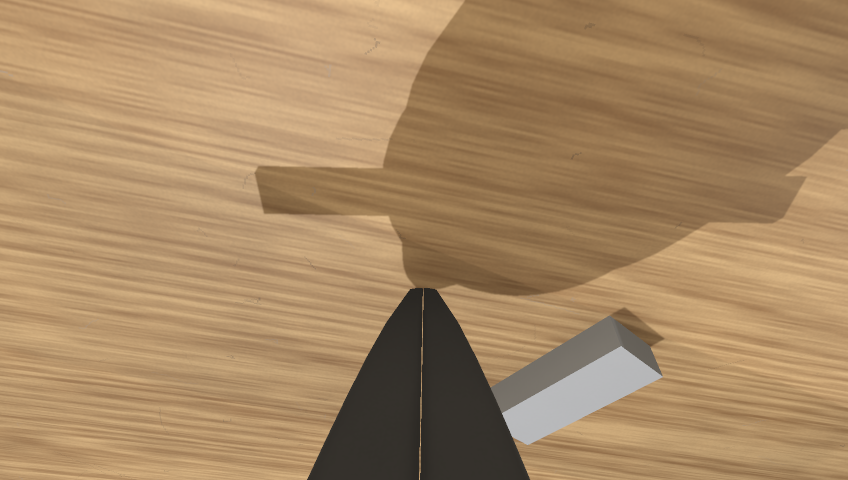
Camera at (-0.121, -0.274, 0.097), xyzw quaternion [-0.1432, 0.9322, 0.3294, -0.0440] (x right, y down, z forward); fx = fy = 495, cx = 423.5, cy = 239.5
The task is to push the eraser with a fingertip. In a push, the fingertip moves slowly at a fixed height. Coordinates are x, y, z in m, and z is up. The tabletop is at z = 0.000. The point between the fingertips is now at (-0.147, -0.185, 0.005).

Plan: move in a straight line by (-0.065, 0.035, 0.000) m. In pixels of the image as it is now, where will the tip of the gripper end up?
(580, 410)

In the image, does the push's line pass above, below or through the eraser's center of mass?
Below it

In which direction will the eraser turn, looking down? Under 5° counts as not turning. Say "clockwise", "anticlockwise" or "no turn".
anticlockwise
